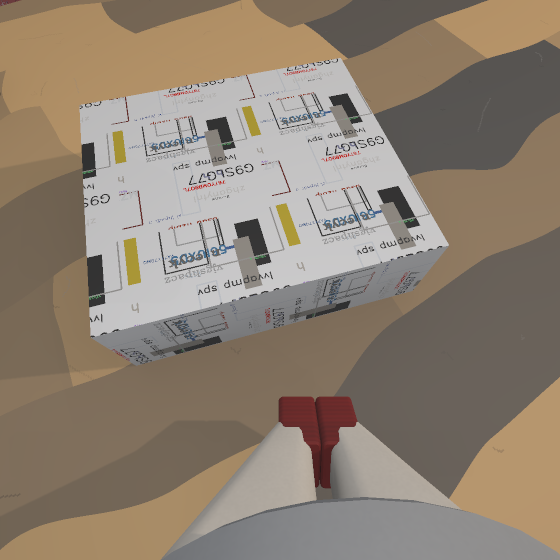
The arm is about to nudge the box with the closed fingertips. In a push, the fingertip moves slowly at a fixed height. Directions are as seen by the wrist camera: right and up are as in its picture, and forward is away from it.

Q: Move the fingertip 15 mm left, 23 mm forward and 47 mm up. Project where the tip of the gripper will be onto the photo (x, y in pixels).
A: [265, 261]

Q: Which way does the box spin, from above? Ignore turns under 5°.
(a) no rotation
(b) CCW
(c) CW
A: a

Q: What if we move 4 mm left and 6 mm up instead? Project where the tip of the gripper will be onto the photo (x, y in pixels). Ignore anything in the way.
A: [299, 397]
